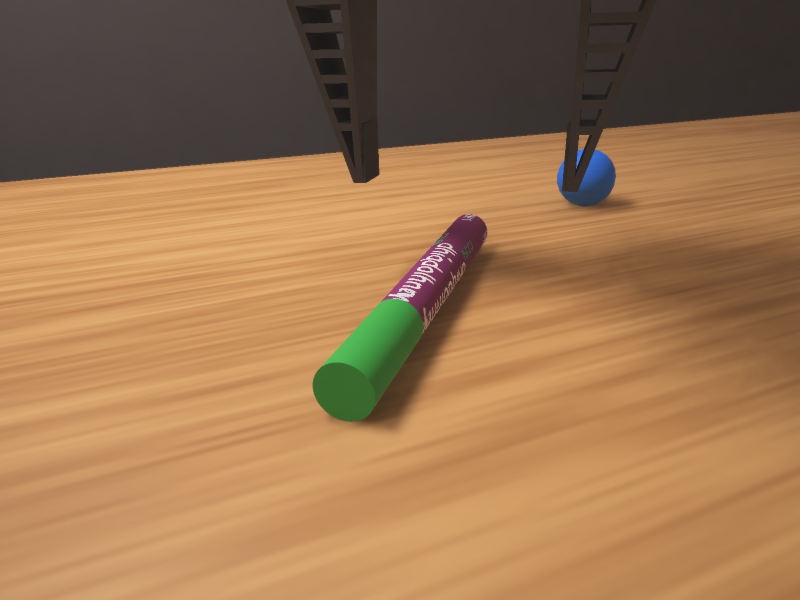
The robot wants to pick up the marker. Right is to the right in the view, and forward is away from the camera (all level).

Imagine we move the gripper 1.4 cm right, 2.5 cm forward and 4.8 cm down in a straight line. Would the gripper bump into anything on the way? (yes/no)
yes
